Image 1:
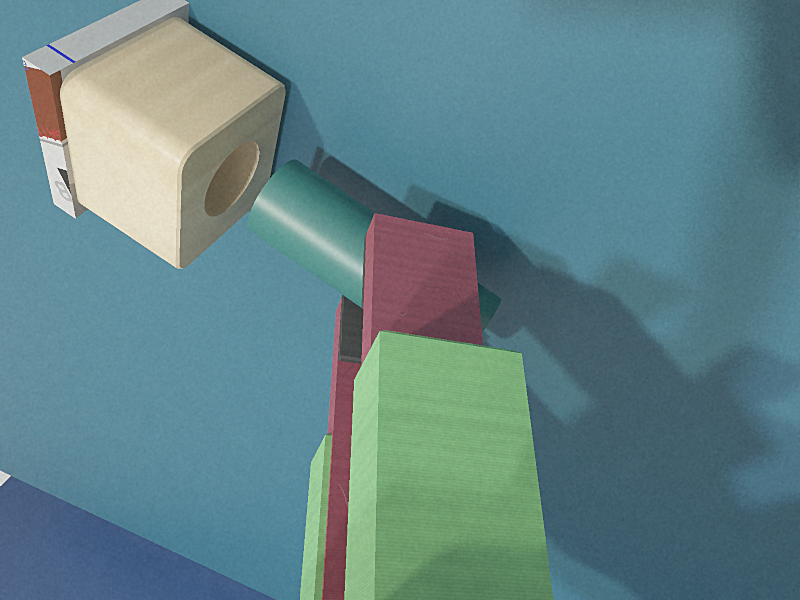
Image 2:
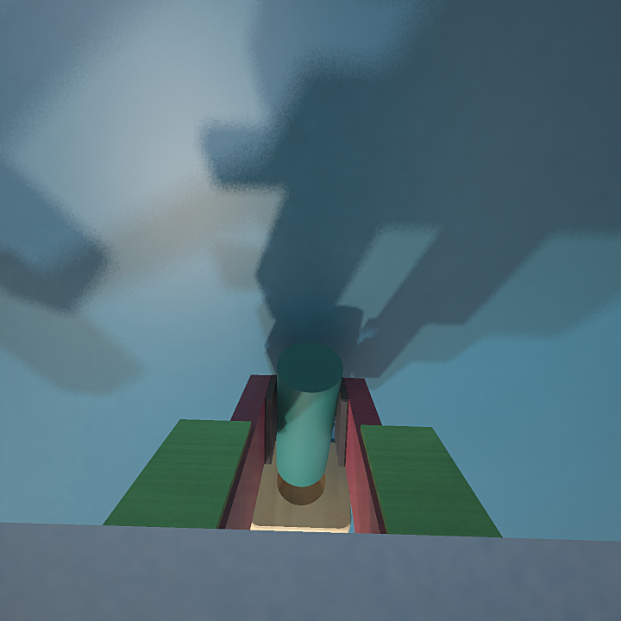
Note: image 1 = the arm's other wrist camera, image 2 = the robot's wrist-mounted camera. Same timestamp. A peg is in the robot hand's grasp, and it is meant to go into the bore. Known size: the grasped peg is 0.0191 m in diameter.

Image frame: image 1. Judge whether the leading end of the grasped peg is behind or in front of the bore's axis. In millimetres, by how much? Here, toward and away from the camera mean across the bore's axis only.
1.4 mm behind

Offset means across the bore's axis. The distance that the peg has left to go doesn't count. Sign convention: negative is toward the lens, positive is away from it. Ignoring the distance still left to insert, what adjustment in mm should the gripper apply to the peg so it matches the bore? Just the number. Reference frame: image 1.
-1.4

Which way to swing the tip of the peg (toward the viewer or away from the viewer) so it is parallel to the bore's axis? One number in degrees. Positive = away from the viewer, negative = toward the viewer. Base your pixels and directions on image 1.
1

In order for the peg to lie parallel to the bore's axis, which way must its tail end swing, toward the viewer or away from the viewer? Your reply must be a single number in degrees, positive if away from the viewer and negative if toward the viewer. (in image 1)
-1

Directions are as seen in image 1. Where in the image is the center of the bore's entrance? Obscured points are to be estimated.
(232,179)

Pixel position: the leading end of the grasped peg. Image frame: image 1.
(274,196)

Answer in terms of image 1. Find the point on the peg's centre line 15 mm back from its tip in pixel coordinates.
(329,233)

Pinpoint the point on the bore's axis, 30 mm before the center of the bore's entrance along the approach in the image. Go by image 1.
(344,252)

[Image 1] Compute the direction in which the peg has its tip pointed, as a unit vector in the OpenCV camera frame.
[-0.82, -0.56, 0.04]

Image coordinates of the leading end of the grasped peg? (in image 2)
(301,461)

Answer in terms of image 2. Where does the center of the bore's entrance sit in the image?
(301,479)

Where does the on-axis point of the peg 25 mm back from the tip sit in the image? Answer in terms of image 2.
(304,424)

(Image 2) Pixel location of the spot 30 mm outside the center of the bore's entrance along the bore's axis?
(302,437)

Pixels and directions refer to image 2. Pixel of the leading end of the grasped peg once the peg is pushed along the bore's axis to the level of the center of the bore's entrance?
(301,473)

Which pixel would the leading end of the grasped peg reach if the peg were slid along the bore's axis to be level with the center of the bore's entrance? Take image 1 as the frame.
(239,173)

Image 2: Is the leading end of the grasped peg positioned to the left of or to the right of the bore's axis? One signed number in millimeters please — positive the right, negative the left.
-0.2

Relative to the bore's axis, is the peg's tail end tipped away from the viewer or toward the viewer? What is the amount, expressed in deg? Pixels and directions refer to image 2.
0°
